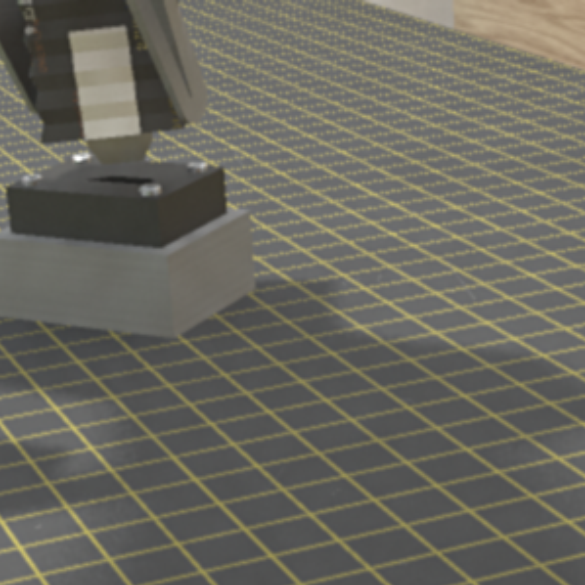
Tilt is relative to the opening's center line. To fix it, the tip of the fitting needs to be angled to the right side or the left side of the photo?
It needs to be angled to the left side.
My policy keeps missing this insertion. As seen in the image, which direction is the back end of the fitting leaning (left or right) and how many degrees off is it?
Left, 3 degrees
